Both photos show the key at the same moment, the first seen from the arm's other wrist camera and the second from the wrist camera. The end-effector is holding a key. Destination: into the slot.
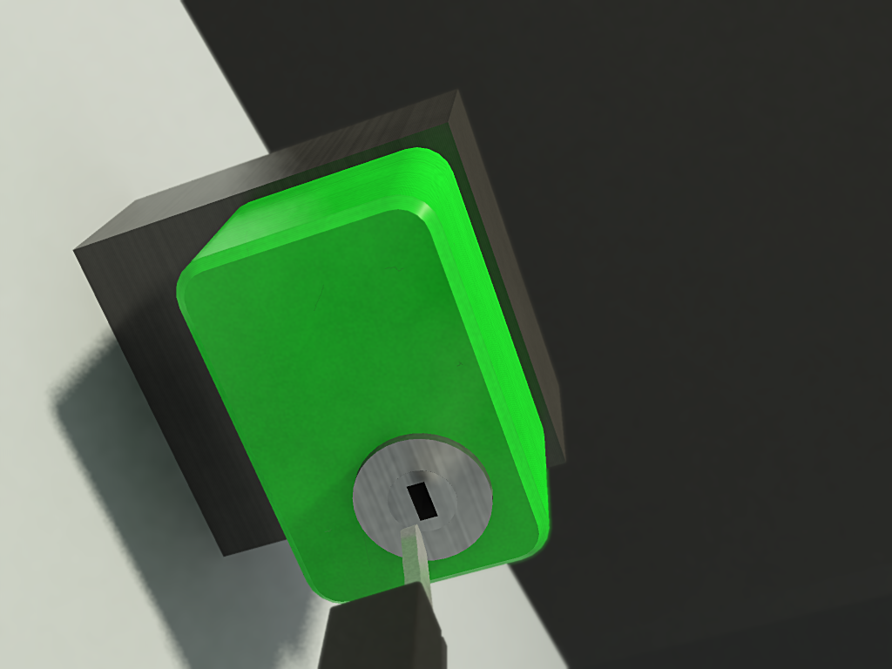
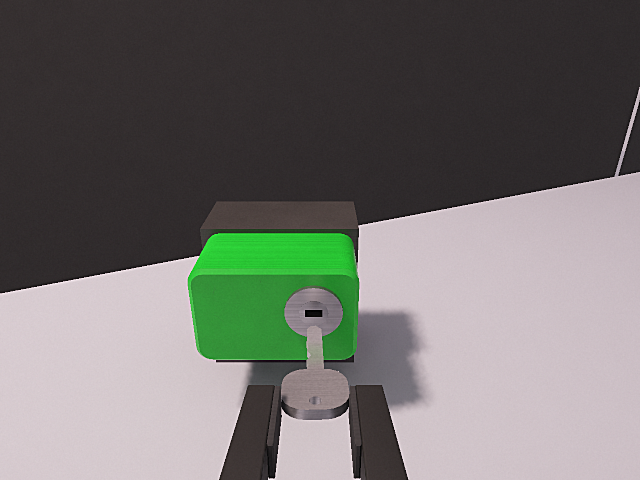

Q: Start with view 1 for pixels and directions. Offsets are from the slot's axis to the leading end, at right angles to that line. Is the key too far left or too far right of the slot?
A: left
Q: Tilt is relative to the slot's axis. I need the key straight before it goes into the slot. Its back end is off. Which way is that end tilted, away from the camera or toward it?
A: Toward the camera.
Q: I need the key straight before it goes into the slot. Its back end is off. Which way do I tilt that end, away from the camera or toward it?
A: Away from the camera.
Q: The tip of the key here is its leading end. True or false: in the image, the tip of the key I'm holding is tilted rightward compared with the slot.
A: False
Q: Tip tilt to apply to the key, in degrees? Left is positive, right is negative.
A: -8°
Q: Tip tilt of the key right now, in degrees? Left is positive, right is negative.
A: +8°
